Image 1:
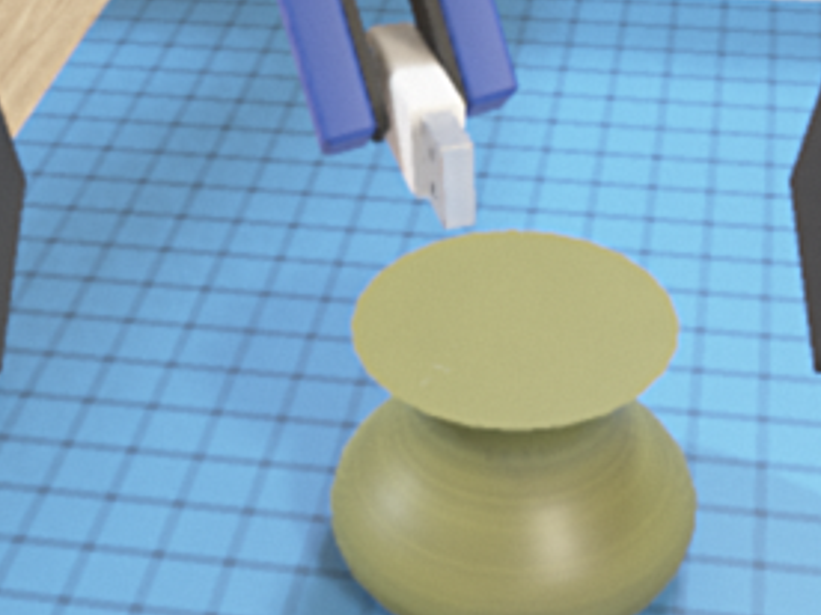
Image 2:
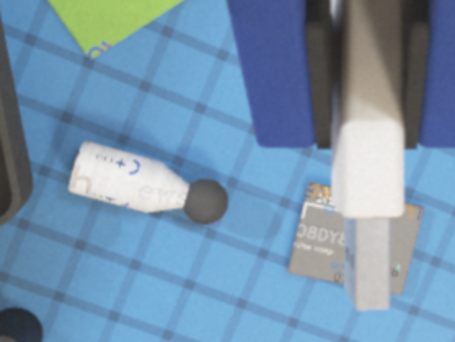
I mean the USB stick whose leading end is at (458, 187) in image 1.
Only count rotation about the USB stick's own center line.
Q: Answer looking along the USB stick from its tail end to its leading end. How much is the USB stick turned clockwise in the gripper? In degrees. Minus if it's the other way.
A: -8.3
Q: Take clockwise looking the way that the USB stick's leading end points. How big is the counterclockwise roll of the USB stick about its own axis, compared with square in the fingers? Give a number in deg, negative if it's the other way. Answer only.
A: 8.3
